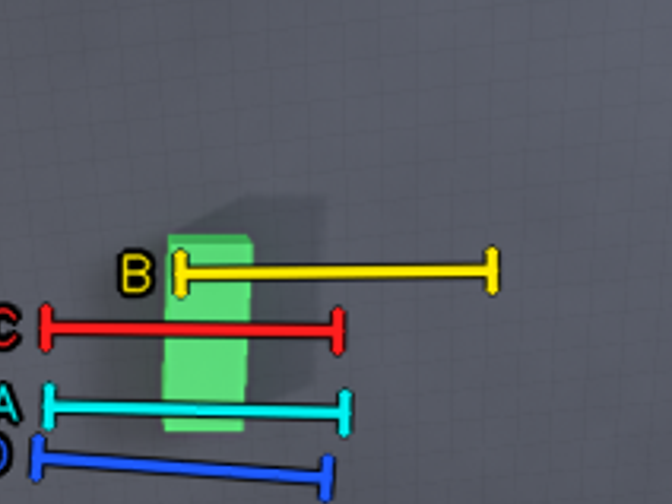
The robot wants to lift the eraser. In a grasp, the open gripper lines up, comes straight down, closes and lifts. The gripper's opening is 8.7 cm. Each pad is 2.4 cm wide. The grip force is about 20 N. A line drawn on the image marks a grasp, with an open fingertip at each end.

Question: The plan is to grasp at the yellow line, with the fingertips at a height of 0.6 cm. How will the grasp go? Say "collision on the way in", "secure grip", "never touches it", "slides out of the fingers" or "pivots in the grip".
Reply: collision on the way in
